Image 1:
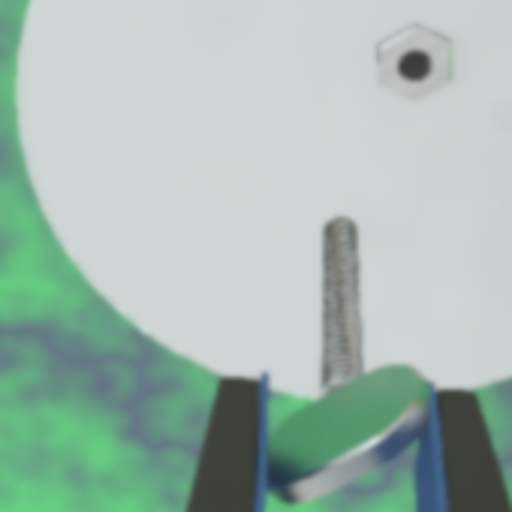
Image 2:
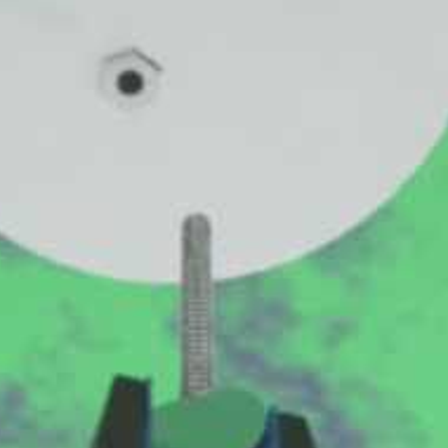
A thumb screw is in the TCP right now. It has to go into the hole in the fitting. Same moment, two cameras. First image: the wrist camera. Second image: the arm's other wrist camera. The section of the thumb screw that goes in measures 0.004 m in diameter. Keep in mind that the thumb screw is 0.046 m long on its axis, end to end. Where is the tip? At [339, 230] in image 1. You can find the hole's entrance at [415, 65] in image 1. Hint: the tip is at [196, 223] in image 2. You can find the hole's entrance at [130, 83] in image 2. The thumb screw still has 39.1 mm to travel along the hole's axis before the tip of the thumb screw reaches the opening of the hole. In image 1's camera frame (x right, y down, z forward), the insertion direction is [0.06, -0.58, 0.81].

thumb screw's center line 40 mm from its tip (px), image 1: [343, 432]
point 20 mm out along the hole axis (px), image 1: [424, 144]
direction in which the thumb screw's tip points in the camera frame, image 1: [0.08, -0.49, 0.87]
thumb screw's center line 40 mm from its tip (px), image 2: [196, 440]
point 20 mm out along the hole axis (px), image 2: [126, 142]
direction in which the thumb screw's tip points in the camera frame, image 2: [0.07, -0.67, 0.74]
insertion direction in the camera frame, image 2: [0.07, -0.59, 0.81]
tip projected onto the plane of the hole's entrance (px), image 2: [192, 96]
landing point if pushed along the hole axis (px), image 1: [334, 65]
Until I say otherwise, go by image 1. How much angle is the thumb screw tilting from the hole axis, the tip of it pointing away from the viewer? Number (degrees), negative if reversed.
6
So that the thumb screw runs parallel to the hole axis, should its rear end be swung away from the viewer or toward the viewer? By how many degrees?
away, 6°
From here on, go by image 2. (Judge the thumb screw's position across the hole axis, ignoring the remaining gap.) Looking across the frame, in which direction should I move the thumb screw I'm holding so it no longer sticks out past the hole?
To the left.
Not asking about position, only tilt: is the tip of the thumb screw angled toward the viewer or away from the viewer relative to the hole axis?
toward
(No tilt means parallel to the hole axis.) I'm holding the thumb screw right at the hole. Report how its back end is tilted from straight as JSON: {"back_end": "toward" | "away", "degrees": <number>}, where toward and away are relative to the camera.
{"back_end": "away", "degrees": 6}
